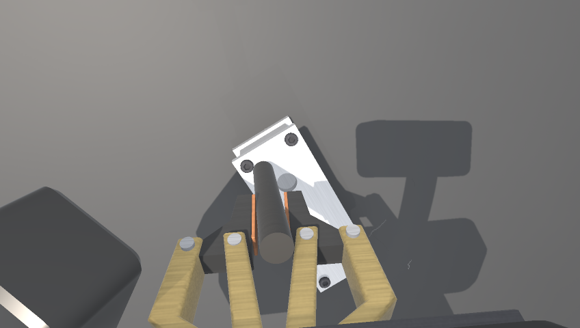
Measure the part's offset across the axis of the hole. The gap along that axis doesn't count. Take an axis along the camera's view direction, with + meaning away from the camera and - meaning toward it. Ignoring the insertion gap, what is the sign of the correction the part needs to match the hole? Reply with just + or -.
+
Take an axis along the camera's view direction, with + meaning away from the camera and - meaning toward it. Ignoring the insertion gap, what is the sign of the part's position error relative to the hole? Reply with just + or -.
-
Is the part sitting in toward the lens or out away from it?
in
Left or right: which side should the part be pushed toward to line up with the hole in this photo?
right
